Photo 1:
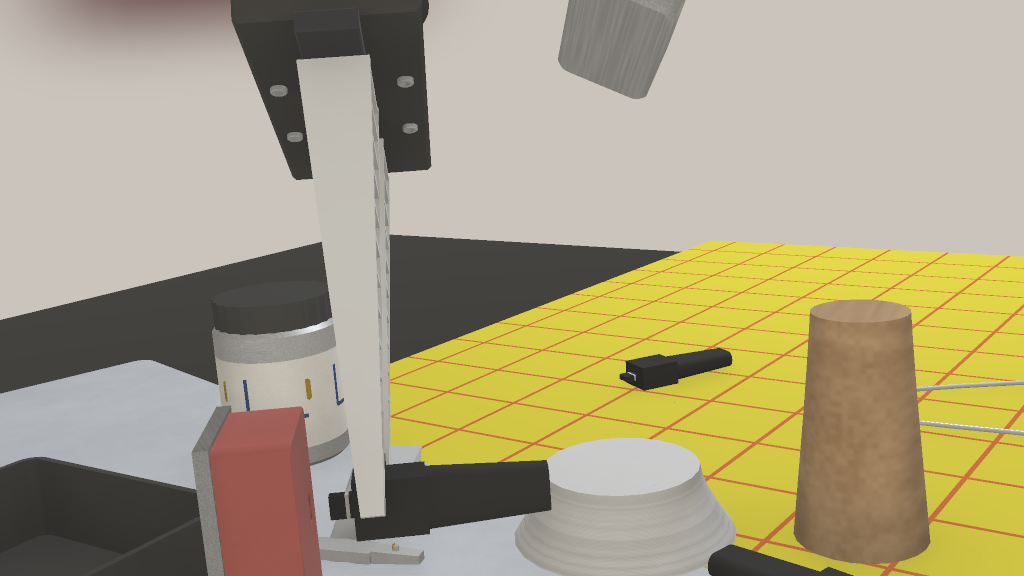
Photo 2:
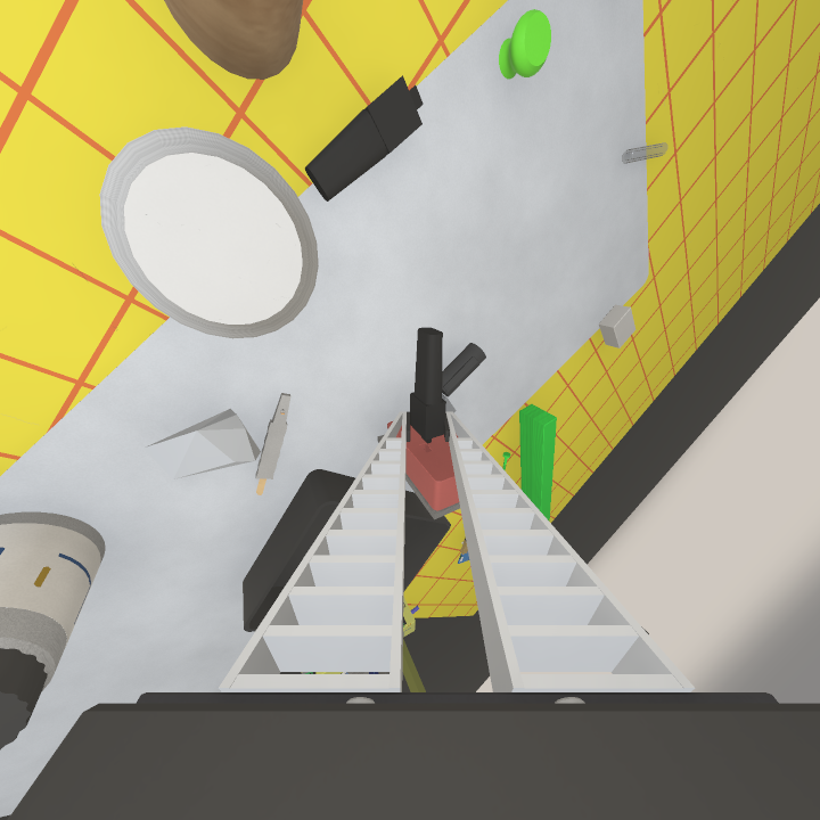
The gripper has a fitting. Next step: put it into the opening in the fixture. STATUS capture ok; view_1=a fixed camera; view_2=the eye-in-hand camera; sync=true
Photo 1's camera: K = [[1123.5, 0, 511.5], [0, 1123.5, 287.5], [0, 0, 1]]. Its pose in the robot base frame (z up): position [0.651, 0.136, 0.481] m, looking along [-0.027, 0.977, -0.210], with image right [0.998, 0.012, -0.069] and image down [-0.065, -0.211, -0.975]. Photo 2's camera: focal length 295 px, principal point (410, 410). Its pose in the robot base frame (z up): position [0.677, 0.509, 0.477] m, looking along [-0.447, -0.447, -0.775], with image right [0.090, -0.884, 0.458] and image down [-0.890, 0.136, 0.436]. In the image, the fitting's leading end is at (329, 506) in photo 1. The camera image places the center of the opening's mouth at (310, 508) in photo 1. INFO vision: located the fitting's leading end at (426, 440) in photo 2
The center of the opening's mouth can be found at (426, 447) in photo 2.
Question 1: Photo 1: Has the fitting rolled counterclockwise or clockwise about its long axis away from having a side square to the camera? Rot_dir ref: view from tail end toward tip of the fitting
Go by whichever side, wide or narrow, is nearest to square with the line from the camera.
counterclockwise
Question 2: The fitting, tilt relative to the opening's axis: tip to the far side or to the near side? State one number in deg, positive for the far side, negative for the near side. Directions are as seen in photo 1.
0
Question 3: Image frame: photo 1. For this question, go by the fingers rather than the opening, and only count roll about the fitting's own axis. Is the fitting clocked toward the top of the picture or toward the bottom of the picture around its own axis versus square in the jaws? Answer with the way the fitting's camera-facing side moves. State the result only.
down
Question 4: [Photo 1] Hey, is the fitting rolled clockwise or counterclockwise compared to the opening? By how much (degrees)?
0 deg
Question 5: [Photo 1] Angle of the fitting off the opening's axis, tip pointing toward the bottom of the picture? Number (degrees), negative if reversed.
0
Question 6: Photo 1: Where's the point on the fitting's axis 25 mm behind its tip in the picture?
(419, 498)
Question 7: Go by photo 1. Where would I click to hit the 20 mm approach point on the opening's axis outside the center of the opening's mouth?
(382, 501)
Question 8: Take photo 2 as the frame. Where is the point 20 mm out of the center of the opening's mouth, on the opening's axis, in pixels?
(427, 417)
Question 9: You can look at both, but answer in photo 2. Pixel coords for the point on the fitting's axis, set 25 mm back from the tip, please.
(427, 400)
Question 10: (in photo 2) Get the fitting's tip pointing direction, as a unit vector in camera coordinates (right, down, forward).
[0.00, 0.87, 0.49]
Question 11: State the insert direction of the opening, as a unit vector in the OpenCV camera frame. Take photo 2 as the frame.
[0.00, 0.87, 0.49]
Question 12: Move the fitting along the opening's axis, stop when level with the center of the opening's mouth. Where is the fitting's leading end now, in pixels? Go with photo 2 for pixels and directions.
(426, 447)
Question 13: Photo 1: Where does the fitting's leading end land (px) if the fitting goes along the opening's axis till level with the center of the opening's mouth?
(310, 508)
